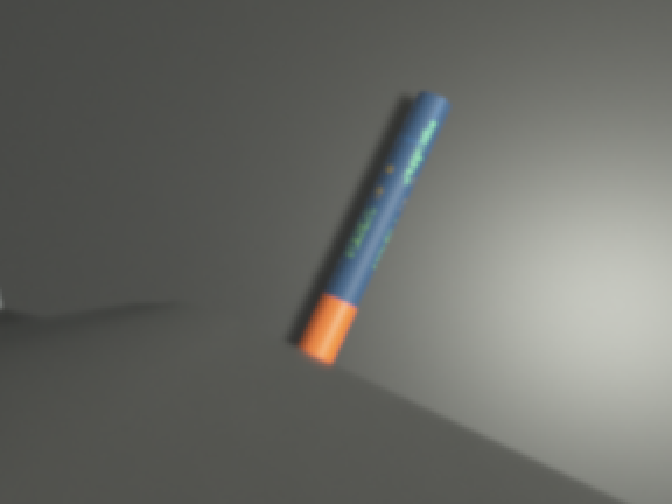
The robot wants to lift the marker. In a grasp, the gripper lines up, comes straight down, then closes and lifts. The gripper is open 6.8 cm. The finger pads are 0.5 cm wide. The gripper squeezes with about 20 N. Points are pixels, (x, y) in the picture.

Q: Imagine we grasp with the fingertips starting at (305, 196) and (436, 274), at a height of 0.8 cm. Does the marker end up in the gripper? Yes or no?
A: Yes
